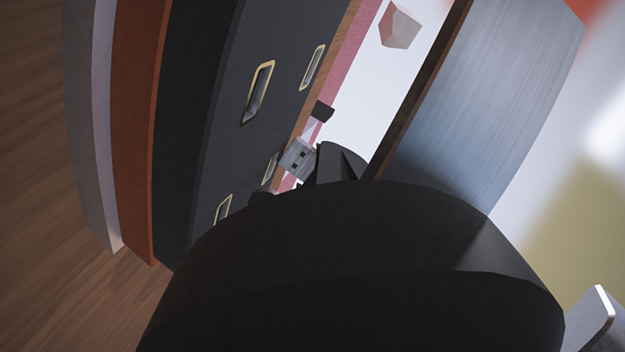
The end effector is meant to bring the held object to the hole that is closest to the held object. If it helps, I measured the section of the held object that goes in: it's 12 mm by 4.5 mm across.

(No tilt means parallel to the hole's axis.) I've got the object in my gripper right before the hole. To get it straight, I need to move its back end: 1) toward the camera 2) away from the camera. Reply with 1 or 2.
1

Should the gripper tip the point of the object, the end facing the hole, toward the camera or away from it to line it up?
Away from it

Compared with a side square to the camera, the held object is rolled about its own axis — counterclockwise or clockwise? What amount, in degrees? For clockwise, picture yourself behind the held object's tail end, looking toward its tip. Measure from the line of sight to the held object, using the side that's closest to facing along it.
Counterclockwise, 20°

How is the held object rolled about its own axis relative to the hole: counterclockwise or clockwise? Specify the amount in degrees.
Clockwise, 16°

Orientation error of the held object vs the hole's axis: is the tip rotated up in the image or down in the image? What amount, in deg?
Up, 5°

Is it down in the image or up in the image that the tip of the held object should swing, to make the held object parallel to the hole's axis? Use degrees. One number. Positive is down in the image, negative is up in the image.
5
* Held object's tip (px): (287, 149)
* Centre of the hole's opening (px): (270, 167)
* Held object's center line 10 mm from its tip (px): (309, 165)
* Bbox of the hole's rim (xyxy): [262, 150, 279, 183]
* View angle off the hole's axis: 77°
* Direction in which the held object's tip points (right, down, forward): [-0.81, -0.59, -0.04]
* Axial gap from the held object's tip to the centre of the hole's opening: 1.0 mm
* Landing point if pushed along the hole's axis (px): (284, 147)
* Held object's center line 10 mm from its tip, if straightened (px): (310, 163)
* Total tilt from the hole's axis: 9°
